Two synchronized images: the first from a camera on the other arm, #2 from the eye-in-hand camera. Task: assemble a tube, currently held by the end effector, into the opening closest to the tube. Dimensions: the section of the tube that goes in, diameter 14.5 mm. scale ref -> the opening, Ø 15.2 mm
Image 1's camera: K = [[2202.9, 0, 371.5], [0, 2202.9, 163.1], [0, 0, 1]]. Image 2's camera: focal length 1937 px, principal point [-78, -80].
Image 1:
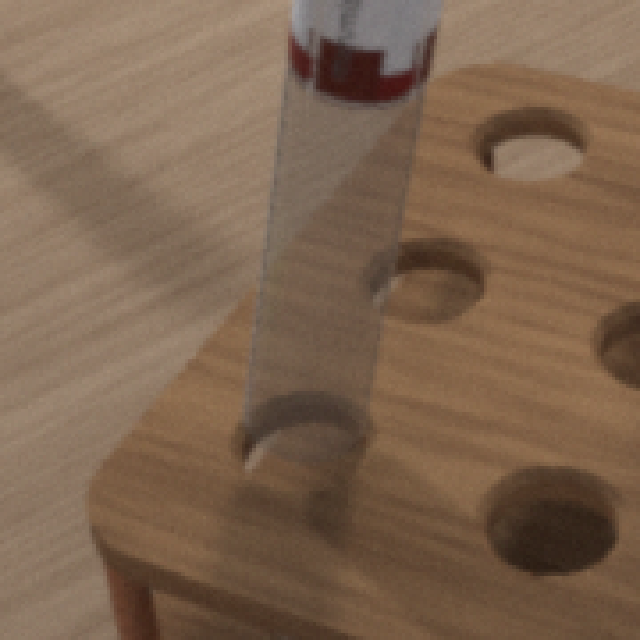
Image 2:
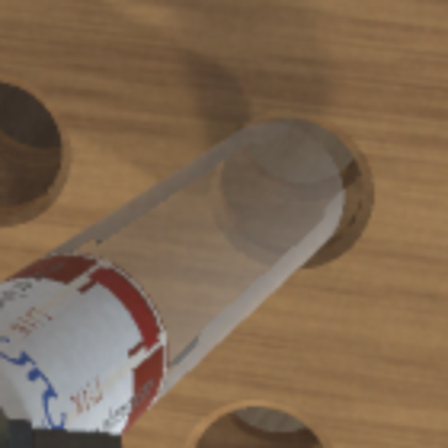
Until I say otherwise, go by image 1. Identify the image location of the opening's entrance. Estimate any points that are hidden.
[303, 440]

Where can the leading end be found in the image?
[303, 420]

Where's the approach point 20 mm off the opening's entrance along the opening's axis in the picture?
[286, 312]

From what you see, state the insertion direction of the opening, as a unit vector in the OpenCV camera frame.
[0.08, 0.80, 0.59]

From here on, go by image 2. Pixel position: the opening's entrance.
[290, 190]

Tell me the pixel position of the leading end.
[277, 189]

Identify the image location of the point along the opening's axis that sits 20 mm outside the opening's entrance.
[280, 244]

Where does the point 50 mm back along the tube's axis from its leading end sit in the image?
[106, 322]

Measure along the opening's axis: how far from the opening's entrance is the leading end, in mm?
4.7 mm

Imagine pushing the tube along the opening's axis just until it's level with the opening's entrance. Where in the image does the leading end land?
[279, 178]

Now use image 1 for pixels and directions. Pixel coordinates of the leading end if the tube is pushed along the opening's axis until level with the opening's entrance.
[307, 449]

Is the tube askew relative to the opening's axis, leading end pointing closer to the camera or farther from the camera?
farther

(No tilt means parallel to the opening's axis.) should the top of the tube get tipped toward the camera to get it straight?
no

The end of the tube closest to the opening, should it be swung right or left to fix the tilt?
It should be swung right.

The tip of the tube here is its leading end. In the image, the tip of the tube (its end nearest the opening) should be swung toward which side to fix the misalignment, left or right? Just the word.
right

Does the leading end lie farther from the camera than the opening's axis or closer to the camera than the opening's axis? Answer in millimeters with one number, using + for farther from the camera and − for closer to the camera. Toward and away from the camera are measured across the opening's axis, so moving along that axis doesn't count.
-1.7

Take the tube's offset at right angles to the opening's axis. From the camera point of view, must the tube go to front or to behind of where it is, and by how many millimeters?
To behind, 1.7 mm
